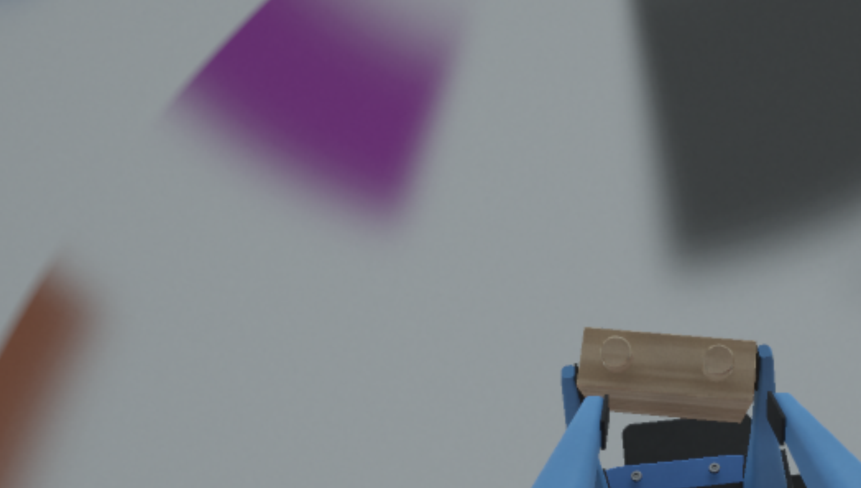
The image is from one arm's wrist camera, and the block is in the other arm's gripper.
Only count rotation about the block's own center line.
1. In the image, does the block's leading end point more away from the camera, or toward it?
toward

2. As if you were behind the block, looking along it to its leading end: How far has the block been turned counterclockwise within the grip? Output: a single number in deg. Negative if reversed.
11

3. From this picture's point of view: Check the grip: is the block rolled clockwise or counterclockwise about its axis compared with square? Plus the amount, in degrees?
clockwise, 11°

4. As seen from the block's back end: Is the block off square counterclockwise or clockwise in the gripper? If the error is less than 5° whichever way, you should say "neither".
counterclockwise

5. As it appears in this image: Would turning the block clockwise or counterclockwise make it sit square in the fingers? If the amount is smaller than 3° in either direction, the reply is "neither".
counterclockwise
